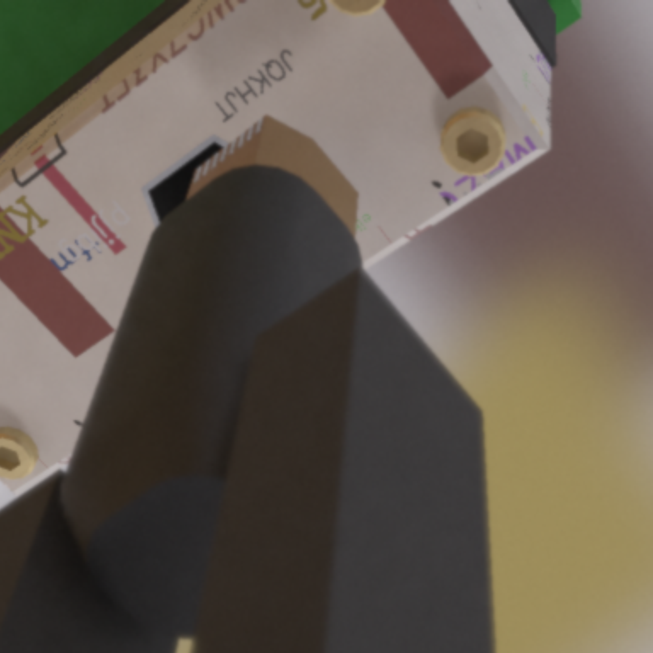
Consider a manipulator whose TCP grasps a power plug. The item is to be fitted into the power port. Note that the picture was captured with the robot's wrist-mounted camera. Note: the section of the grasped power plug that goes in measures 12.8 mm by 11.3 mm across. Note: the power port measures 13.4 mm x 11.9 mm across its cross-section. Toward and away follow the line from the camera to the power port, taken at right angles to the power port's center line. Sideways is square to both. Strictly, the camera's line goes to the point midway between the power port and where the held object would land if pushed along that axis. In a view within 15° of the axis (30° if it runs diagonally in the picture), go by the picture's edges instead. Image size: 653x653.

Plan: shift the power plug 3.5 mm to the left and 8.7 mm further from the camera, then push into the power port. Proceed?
Not yet. Tilt the power plug's rear end 4.9 degrees to the left, pivoting on its tip. Then make that move, and guide it straight in.
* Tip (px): (270, 186)
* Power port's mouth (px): (218, 211)
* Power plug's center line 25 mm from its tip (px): (245, 308)
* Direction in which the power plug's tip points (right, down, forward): [-0.02, -0.60, 0.80]
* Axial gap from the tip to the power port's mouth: 7.5 mm
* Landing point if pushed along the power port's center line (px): (283, 158)
